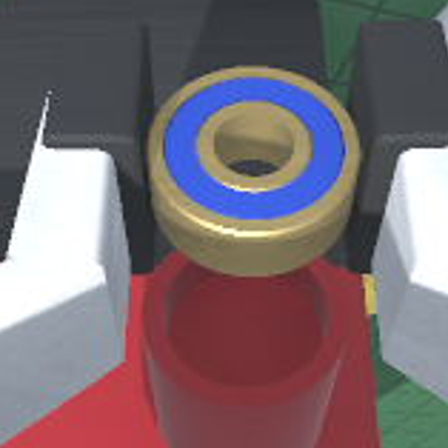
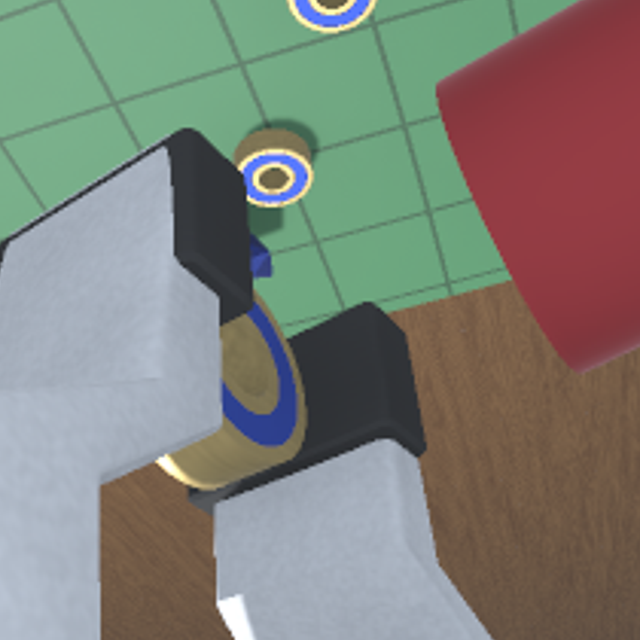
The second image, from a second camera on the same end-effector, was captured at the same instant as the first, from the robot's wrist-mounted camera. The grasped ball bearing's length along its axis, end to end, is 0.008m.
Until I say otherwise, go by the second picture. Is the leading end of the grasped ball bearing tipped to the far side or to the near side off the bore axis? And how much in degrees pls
0°
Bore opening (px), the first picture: [245, 312]
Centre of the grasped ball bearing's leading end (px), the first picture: [251, 189]
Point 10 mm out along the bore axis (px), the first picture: [247, 273]
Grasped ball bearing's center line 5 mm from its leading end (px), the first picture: [253, 160]
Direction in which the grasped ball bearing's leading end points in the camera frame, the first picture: [0.00, 0.74, 0.68]
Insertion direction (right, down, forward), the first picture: [0.00, 0.74, 0.68]
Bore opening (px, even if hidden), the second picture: [516, 224]
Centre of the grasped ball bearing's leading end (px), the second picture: [244, 357]
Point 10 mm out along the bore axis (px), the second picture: [411, 277]
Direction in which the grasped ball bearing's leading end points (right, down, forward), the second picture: [0.78, -0.46, -0.43]
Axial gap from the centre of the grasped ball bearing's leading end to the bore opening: 27.3 mm
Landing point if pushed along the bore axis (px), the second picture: [516, 223]
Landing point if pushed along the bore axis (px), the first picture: [245, 311]
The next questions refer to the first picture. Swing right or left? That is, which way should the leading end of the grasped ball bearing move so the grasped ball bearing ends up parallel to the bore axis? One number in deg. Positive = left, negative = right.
0
